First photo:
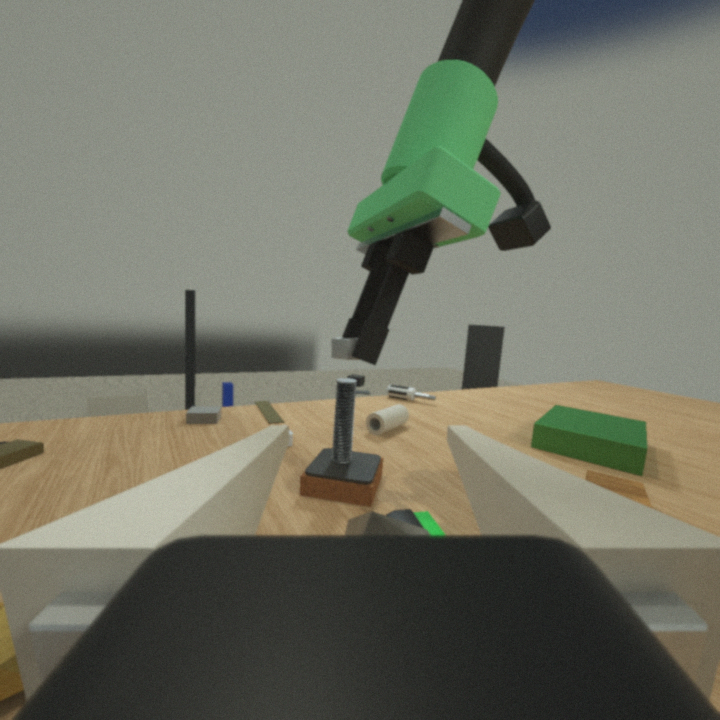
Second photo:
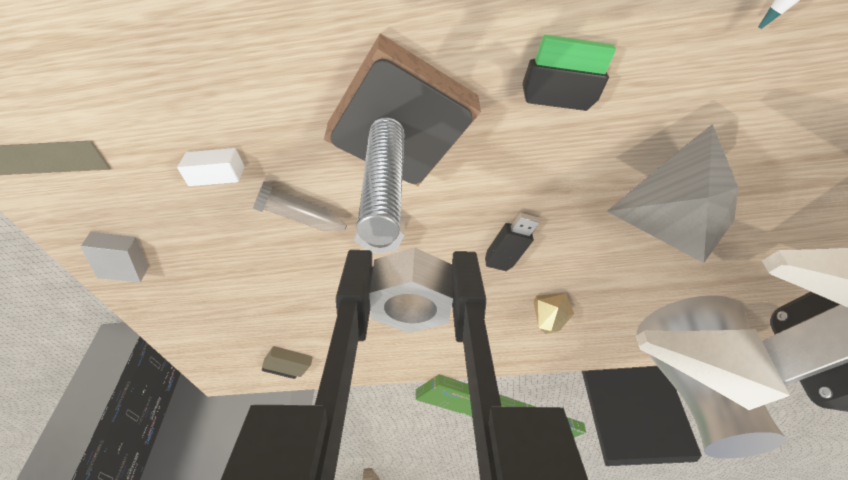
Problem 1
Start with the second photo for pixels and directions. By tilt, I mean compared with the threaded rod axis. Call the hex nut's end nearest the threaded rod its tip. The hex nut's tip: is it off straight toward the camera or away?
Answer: Toward, by 2°.

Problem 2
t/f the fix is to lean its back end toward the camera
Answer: true

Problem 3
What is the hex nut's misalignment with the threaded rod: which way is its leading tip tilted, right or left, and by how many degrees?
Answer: Right, 2 degrees

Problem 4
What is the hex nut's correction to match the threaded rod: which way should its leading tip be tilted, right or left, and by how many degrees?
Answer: Left, 2 degrees

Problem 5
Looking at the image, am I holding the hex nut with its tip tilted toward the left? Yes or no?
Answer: No

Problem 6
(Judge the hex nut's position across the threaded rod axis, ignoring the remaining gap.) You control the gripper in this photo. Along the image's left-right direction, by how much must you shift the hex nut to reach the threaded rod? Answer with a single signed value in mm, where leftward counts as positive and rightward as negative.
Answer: +12.9 mm

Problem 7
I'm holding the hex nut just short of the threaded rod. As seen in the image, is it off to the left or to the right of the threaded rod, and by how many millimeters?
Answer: To the right, 12.9 mm
